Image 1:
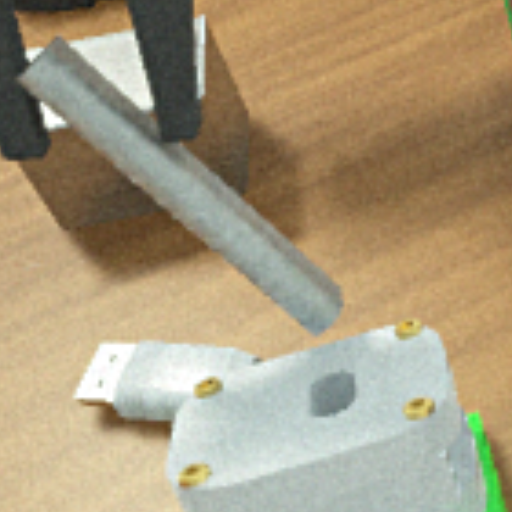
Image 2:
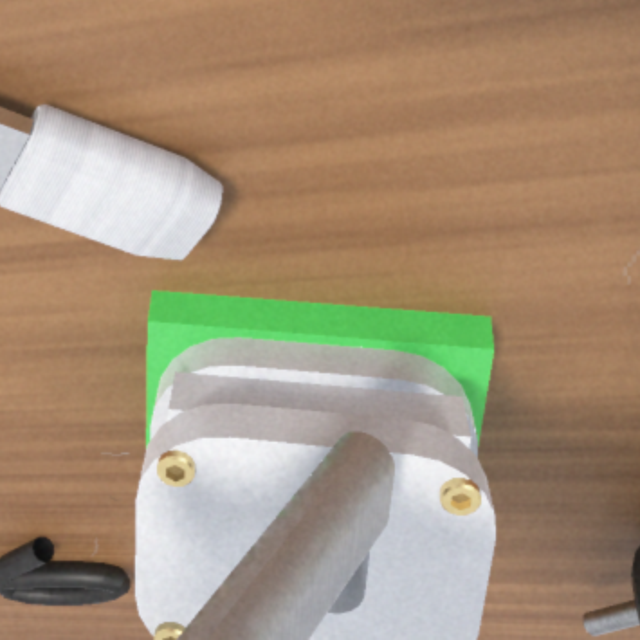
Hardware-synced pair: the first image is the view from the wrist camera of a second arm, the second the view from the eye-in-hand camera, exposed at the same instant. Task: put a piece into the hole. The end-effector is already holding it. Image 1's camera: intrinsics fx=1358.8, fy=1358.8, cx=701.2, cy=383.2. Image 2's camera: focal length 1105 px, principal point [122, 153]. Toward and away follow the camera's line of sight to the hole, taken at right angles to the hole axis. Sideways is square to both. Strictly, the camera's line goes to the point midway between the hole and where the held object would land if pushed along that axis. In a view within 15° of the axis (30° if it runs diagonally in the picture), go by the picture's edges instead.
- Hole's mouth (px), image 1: [332, 393]
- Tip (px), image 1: [327, 311]
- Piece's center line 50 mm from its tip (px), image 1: [104, 115]
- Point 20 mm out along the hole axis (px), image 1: [292, 292]
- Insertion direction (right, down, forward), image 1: [0.19, 0.85, 0.50]
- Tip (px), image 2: [362, 482]
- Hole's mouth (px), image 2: [336, 570]
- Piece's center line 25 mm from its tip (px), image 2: [266, 612]
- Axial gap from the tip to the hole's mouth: 6.2 mm
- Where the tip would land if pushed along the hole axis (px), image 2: [360, 450]
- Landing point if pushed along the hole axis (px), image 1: [338, 340]
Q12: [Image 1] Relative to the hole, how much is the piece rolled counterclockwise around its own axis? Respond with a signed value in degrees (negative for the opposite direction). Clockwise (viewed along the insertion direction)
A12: 0
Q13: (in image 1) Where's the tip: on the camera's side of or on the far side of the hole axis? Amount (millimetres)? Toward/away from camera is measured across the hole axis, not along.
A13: Far side, 20.6 mm
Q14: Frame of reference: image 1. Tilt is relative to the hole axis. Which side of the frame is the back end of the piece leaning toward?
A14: Left
